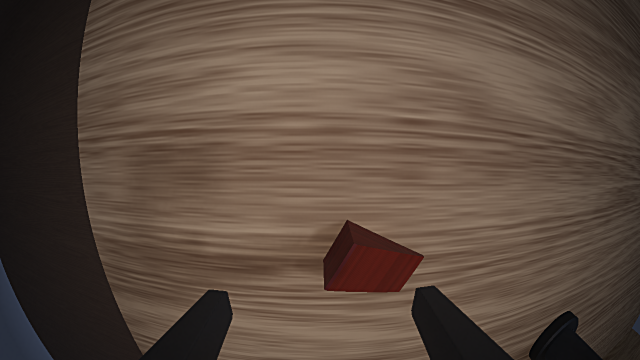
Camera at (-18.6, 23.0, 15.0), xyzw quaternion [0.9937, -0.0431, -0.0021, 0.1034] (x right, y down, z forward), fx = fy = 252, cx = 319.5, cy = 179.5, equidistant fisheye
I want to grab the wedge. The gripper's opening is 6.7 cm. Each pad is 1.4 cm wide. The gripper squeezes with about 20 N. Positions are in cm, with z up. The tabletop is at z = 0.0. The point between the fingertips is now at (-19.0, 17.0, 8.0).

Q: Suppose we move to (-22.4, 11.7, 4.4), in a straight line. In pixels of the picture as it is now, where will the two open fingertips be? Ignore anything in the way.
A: (218, 330) and (328, 336)

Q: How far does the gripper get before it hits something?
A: All the way

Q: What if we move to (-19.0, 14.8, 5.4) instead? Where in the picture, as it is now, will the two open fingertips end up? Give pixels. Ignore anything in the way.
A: (256, 305) and (392, 302)

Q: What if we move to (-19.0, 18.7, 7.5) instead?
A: (222, 257) and (413, 254)

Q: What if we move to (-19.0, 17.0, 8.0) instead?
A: (232, 303) and (415, 299)

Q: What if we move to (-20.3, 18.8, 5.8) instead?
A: (209, 237) and (369, 237)

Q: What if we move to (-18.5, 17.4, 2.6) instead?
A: (267, 234) and (390, 231)

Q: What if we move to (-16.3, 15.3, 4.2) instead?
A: (311, 282) and (435, 273)
